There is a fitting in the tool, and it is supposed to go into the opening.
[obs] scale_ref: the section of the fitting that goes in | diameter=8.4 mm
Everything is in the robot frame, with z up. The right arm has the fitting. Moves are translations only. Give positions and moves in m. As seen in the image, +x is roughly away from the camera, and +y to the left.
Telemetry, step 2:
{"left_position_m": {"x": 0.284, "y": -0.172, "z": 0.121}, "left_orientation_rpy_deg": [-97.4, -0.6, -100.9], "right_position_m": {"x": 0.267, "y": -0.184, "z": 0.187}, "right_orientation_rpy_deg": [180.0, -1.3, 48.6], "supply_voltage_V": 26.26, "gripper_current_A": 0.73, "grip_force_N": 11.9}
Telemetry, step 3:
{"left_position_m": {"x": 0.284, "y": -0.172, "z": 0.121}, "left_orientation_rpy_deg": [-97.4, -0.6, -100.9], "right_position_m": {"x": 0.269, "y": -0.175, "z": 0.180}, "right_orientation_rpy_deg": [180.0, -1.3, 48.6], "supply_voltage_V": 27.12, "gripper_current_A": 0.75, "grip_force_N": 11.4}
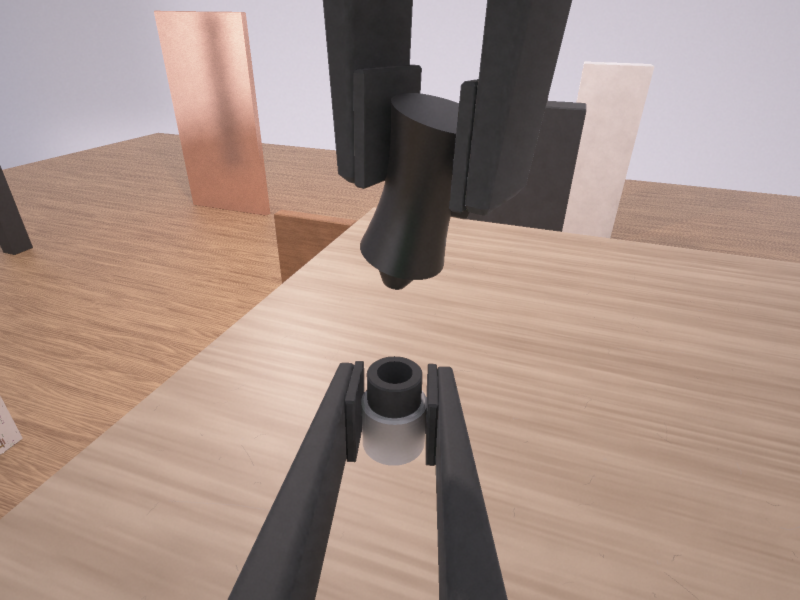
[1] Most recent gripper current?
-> 0.75 A
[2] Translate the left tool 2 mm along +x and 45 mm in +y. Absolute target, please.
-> {"x": 0.286, "y": -0.127, "z": 0.121}
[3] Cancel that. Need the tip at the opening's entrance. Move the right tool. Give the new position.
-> {"x": 0.271, "y": -0.176, "z": 0.154}
